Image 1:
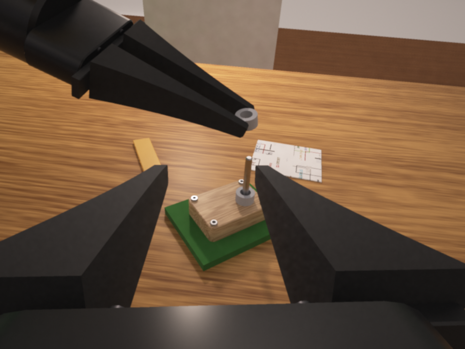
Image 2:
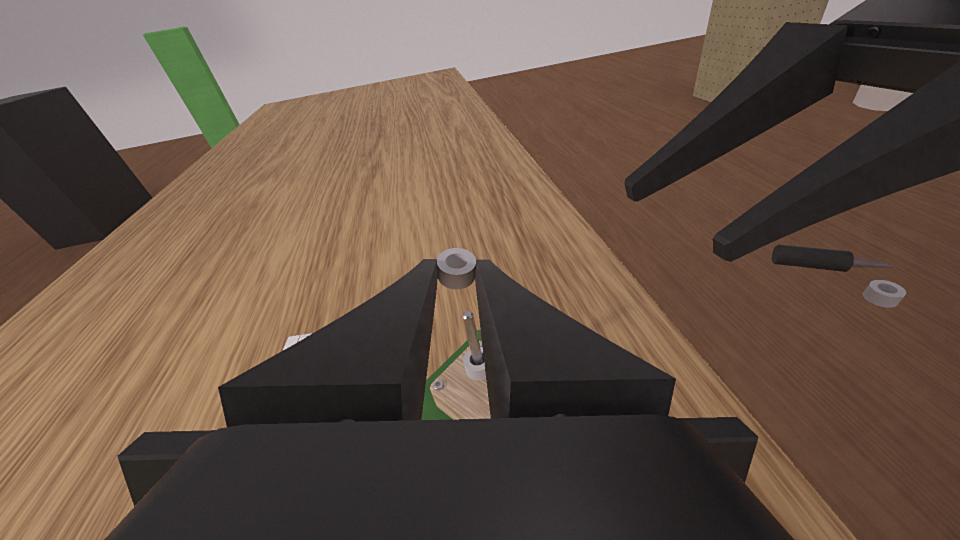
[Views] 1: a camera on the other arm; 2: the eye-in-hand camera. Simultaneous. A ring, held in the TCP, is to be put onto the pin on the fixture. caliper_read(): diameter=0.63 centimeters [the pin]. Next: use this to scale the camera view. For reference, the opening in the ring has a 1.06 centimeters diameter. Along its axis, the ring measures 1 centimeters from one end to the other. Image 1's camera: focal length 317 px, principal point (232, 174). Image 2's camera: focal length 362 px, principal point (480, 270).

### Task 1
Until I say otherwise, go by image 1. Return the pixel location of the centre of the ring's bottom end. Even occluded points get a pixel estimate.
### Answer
(247, 124)
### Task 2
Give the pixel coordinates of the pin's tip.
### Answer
(249, 157)
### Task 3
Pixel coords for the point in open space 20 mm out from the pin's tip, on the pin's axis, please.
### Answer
(251, 138)
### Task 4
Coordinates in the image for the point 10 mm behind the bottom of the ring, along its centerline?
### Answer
(246, 114)
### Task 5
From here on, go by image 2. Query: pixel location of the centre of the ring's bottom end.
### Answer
(456, 276)
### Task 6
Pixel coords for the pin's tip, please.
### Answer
(467, 313)
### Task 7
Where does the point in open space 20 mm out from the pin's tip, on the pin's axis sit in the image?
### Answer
(461, 287)
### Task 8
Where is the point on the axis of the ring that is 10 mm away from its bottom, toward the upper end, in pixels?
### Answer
(456, 261)
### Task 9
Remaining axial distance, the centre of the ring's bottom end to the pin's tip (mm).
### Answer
31.8 mm
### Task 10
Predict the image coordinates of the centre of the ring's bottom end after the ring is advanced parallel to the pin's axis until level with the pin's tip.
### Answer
(466, 320)
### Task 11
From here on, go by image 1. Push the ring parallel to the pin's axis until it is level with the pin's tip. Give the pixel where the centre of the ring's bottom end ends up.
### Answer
(244, 156)
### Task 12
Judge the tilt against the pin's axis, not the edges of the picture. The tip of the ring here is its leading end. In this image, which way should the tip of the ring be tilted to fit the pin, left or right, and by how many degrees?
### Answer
Left, 8 degrees
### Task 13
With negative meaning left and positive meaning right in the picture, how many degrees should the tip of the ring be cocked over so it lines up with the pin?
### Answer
-8°
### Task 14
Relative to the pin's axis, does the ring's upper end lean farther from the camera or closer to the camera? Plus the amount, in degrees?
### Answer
Closer, 9°
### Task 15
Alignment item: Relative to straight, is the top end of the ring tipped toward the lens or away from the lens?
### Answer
The top end is tipped 9° toward the lens.
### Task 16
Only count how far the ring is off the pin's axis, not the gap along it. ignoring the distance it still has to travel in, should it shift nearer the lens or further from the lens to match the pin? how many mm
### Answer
nearer the lens, 1.1 mm
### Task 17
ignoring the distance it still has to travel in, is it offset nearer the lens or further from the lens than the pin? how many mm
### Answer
further from the lens, 1.1 mm
